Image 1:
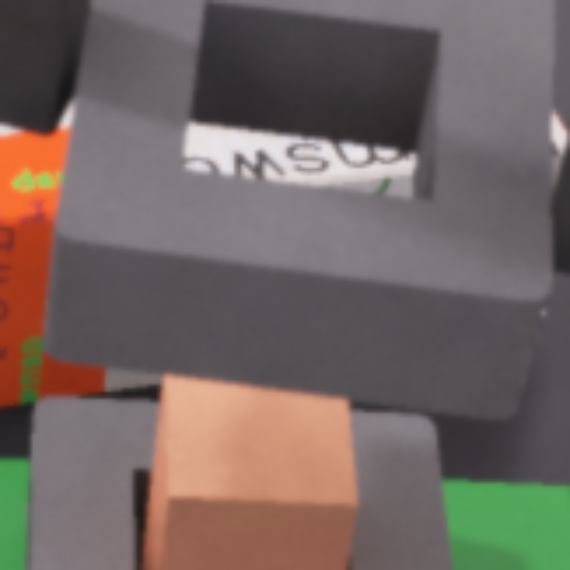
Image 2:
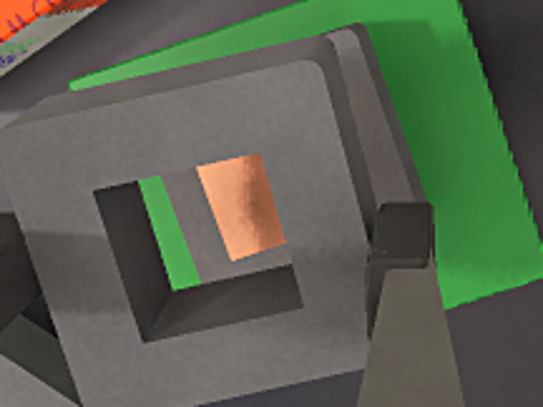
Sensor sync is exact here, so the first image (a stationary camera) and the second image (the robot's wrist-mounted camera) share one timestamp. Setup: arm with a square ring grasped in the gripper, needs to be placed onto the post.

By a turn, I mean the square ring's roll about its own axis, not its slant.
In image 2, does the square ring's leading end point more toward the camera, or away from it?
Away

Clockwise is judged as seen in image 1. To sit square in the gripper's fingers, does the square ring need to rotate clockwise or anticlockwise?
Clockwise

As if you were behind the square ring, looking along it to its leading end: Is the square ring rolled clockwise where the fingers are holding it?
No
